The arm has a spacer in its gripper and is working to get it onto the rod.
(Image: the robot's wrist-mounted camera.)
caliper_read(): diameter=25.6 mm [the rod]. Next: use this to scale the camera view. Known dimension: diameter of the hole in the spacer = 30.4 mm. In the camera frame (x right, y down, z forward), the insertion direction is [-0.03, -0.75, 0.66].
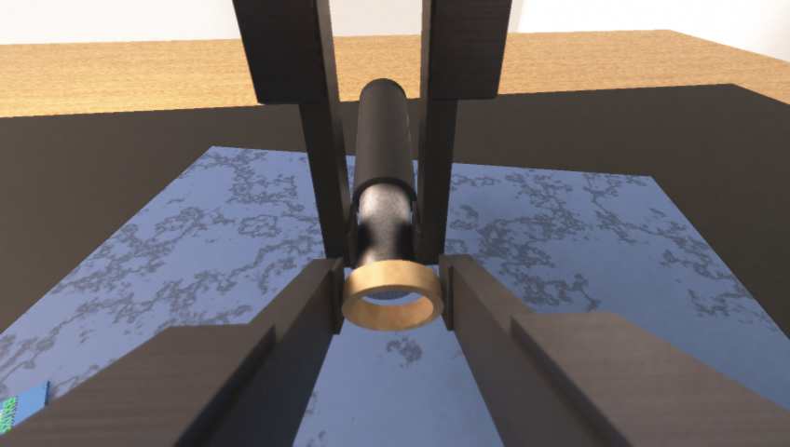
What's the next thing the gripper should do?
Shift the spacer 2.5 mm to the left and 5.8 mm further from the camera. Then push it straight on.

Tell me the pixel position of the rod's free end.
[386, 285]

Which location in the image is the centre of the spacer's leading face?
[392, 287]

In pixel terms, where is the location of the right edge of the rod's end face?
[416, 284]

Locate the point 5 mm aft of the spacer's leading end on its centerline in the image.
[392, 298]

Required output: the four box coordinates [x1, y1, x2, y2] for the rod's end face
[355, 268, 416, 299]

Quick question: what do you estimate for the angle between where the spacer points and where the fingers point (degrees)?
42°

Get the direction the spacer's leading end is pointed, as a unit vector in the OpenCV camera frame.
[-0.03, -0.75, 0.66]

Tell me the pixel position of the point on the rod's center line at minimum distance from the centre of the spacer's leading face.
[386, 294]

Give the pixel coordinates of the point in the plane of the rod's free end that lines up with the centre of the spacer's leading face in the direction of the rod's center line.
[391, 277]
